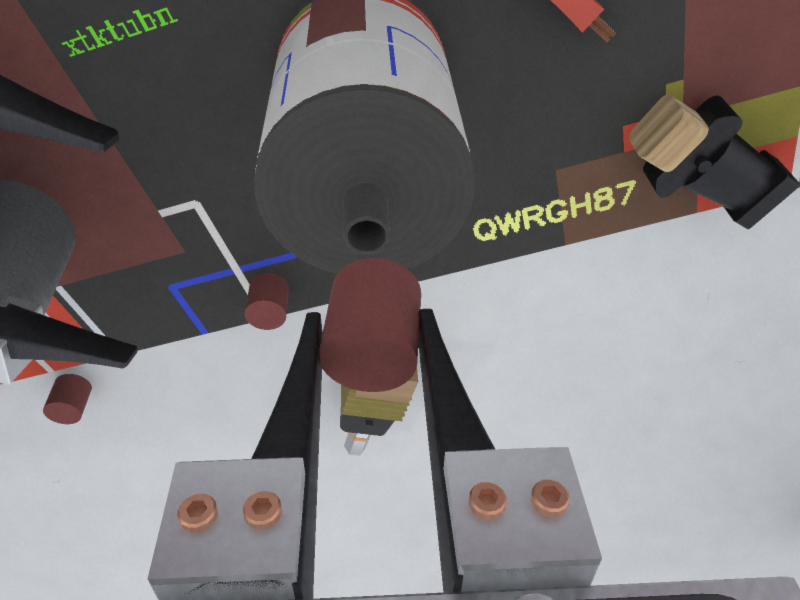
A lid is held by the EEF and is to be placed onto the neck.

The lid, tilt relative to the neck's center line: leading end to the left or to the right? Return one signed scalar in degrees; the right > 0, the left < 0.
7
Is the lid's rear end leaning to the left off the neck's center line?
Yes
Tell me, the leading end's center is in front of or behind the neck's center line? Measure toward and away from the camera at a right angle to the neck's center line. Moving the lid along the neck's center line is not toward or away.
In front
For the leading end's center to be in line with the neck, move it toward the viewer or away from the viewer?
Away
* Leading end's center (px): (376, 291)
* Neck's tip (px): (366, 236)
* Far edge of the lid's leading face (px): (377, 323)
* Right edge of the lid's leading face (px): (421, 293)
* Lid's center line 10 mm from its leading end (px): (372, 327)
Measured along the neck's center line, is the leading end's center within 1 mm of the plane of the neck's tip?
No
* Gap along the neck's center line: 31 mm
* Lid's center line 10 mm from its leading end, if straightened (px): (378, 327)
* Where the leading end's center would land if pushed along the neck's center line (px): (373, 202)
